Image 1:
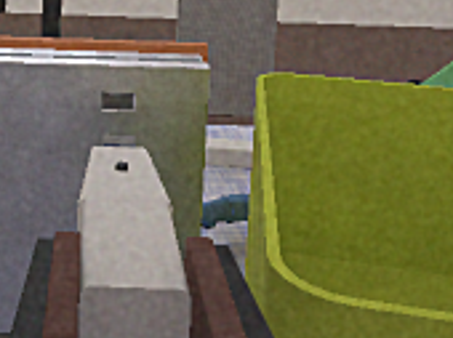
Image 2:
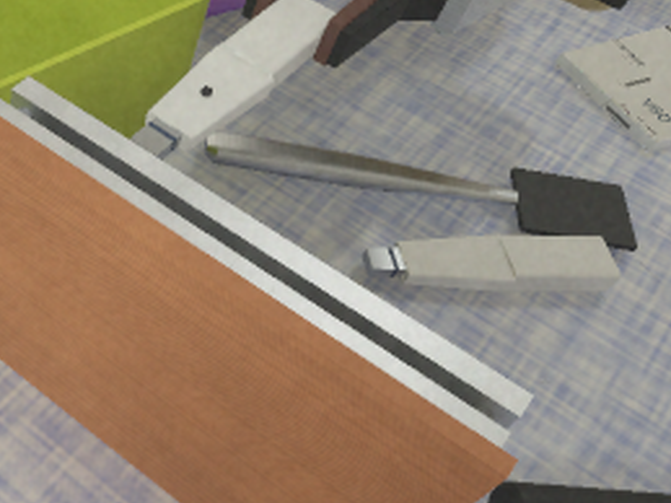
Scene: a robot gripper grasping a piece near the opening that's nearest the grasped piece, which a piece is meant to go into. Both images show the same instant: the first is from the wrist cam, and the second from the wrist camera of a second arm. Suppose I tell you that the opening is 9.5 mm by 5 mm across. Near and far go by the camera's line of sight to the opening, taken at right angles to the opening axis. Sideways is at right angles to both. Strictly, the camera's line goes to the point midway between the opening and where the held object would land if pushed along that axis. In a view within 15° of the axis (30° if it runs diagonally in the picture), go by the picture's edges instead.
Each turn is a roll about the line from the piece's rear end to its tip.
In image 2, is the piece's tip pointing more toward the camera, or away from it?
toward
